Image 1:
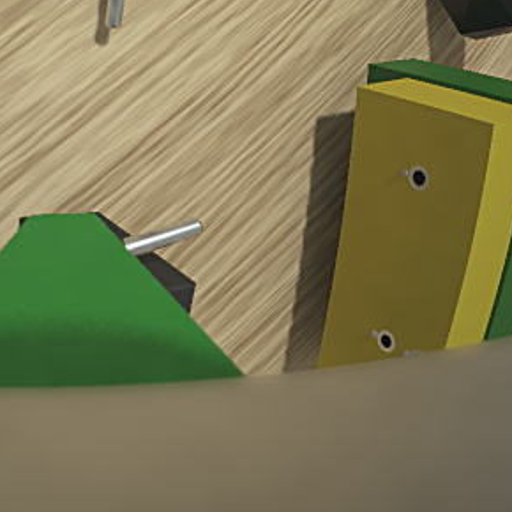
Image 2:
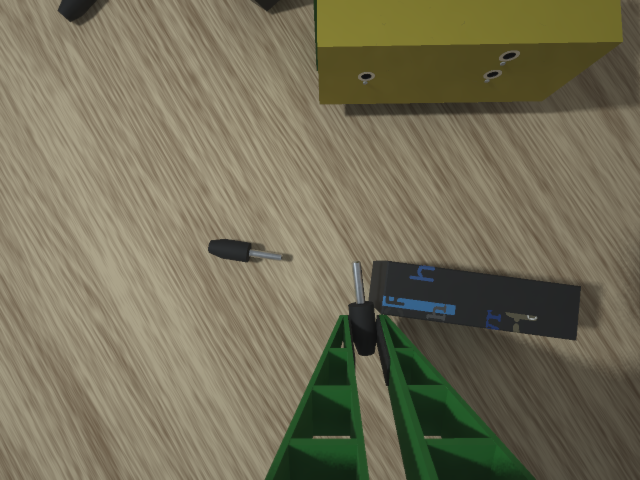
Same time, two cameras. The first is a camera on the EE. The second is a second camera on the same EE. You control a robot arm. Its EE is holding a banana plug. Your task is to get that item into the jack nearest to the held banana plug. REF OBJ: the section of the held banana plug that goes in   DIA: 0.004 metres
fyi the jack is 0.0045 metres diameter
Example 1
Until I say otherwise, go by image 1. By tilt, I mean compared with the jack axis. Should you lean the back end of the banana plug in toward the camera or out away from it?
toward

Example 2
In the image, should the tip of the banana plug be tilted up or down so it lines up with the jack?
down

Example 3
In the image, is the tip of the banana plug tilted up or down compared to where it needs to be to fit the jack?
up

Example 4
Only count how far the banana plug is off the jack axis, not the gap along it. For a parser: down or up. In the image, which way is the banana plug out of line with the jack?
up

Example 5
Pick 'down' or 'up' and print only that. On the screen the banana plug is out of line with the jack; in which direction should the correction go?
down

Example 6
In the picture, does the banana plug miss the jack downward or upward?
It misses upward in the picture.

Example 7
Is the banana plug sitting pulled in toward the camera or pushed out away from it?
Pulled in toward the camera, 3.1 mm.
